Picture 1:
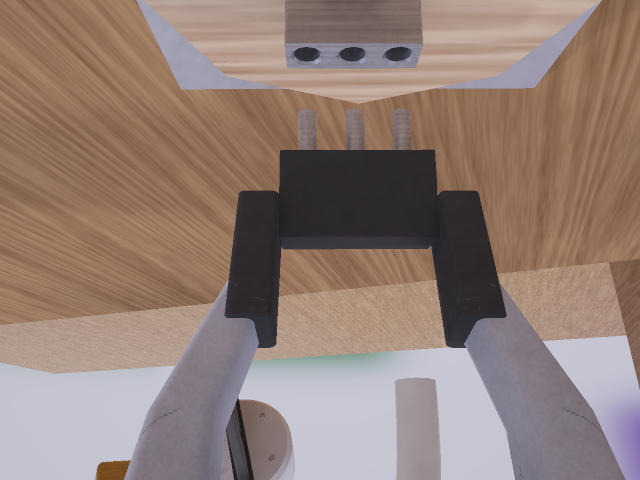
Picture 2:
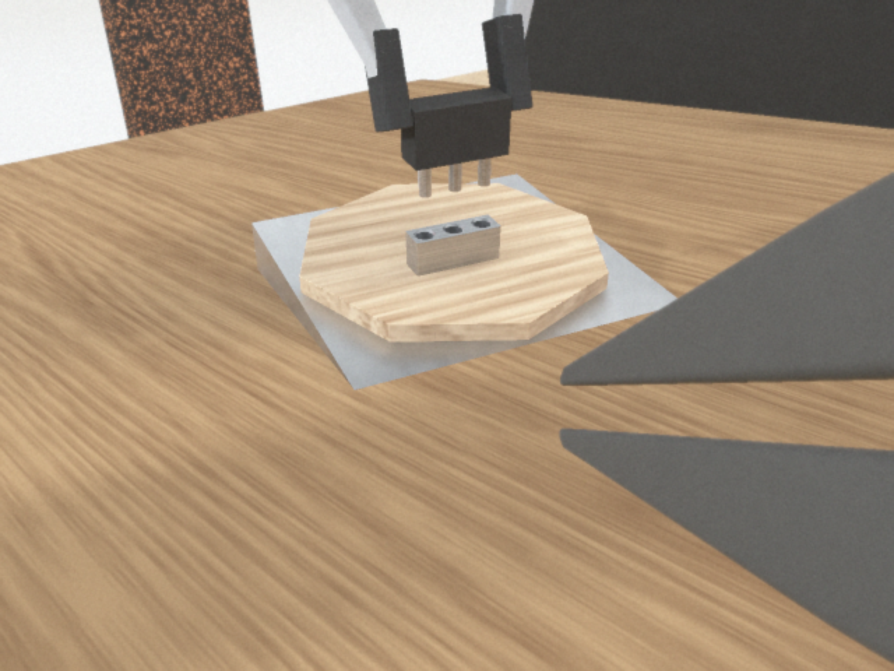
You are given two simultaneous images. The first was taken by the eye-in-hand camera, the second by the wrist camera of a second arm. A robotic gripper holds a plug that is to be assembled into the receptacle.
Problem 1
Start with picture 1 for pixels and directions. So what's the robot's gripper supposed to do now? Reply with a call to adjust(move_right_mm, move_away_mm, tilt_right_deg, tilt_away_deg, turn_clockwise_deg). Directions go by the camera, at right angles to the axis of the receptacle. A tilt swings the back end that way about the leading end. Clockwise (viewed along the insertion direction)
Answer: adjust(-0.2, -0.3, 0, 0, 0)
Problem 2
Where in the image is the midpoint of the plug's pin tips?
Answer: [354, 112]
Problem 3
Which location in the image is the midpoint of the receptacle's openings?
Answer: [352, 56]
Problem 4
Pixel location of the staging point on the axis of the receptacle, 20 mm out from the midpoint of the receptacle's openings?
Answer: [354, 126]
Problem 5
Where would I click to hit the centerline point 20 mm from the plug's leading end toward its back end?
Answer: [356, 186]
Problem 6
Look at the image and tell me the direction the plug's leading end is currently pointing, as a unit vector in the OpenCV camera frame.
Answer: [0.00, -0.97, 0.24]
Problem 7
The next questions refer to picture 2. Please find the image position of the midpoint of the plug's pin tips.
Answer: [454, 189]
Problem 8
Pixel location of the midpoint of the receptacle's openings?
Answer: [453, 228]
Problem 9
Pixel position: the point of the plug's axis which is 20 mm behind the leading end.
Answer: [455, 138]
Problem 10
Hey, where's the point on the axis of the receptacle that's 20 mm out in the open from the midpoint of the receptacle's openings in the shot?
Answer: [454, 179]
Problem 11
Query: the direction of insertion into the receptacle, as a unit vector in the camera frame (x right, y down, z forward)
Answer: [-0.01, 0.83, 0.56]
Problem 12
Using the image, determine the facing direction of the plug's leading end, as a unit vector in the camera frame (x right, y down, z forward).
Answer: [-0.01, 0.83, 0.56]
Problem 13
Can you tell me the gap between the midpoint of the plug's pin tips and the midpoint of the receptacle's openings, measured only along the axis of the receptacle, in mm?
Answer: 16
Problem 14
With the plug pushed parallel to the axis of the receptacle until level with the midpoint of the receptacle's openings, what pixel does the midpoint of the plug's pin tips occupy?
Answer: [454, 228]
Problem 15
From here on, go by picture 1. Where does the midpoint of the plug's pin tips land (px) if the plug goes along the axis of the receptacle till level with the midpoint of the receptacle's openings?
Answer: [353, 57]
